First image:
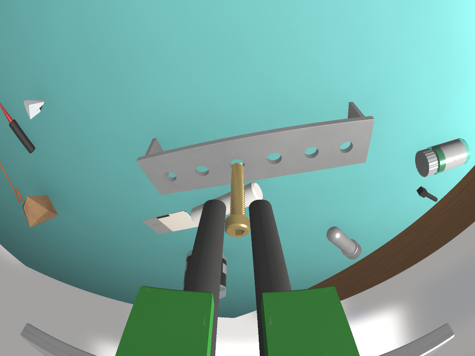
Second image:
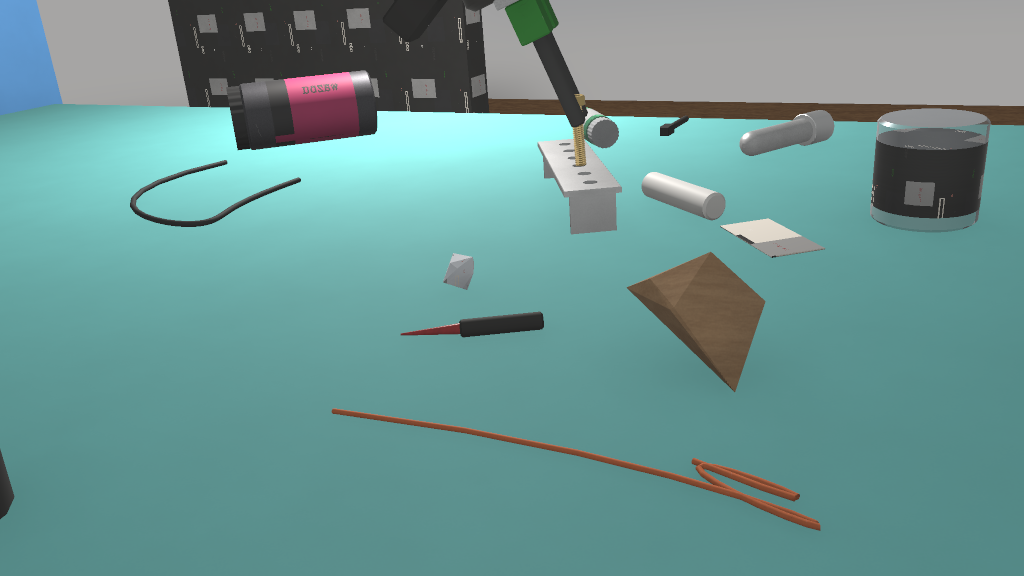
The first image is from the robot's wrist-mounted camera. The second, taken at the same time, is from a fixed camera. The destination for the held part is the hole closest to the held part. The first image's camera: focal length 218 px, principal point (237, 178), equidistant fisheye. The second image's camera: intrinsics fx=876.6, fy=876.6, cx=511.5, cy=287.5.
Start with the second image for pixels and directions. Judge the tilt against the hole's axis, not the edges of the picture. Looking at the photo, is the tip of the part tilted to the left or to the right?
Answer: To the right.
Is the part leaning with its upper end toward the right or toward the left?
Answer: Its upper end is leaning toward the left.
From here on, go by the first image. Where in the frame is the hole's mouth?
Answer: (237, 164)
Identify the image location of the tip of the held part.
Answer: (237, 166)
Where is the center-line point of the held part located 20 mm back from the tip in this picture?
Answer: (237, 190)
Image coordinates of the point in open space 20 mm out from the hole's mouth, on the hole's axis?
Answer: (237, 189)
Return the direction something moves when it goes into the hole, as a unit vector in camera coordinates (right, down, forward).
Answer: [0.00, -0.73, 0.69]
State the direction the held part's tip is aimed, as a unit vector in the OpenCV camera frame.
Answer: [0.00, -0.70, 0.71]
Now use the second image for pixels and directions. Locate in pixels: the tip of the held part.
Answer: (580, 164)
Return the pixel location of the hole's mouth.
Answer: (579, 165)
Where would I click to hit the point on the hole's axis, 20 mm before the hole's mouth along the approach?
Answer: (577, 136)
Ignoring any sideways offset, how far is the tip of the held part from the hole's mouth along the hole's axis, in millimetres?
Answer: 0.3 mm
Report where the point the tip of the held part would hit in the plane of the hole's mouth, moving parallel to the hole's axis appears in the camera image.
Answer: (581, 165)
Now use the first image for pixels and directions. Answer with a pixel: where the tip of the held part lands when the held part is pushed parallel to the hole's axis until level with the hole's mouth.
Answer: (237, 166)
